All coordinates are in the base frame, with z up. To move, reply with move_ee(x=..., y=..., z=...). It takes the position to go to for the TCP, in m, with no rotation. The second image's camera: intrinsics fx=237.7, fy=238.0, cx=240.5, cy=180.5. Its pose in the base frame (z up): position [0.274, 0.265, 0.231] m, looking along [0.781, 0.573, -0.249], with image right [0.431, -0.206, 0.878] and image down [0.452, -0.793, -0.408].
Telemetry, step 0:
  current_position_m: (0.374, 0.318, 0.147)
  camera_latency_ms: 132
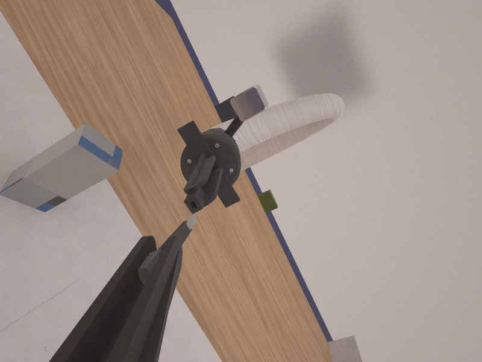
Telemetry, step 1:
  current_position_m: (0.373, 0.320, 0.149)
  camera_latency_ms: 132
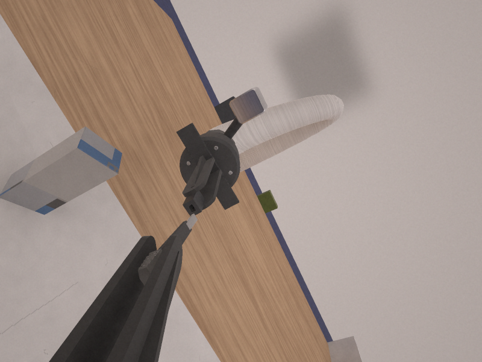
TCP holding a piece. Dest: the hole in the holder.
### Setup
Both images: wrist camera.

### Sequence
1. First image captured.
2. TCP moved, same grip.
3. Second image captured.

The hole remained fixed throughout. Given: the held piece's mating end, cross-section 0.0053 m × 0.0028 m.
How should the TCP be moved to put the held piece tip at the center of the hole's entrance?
move_ee(x=0.382, y=0.333, z=0.142)
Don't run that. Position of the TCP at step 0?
(0.374, 0.318, 0.147)
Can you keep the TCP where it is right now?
move_ee(x=0.373, y=0.320, z=0.149)
